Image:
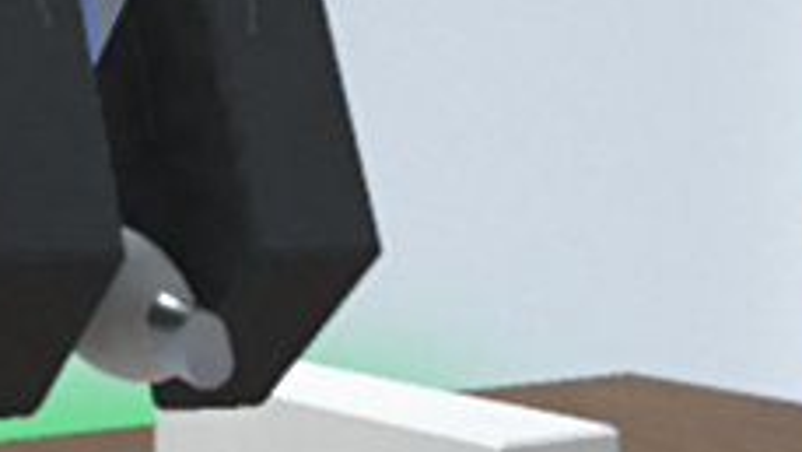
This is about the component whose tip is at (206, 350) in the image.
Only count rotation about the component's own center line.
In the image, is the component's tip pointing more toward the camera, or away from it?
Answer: Toward

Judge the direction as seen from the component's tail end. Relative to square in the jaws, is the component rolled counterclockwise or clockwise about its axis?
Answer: Clockwise

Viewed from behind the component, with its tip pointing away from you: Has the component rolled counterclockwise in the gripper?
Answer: No
